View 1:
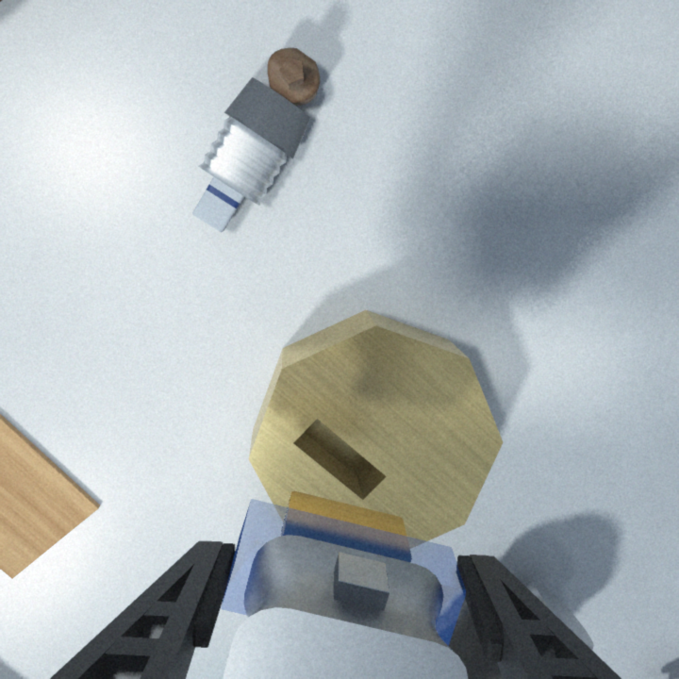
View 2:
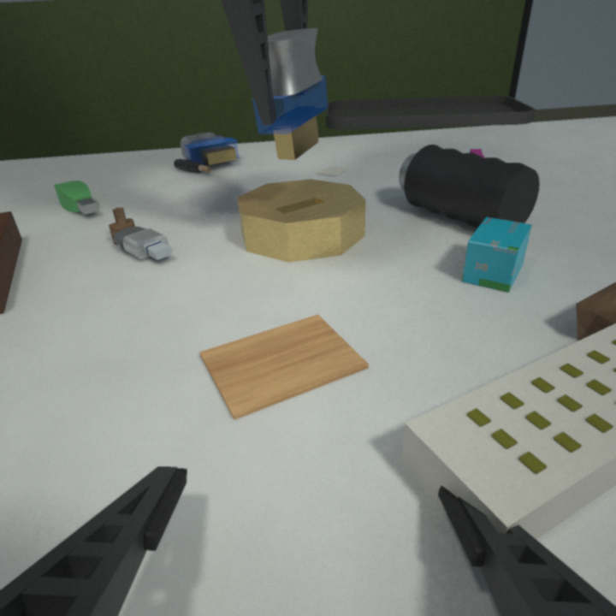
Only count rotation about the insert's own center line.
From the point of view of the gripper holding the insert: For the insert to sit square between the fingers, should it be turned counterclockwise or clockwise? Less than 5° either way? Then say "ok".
Counterclockwise
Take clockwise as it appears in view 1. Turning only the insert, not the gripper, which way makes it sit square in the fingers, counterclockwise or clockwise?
Counterclockwise
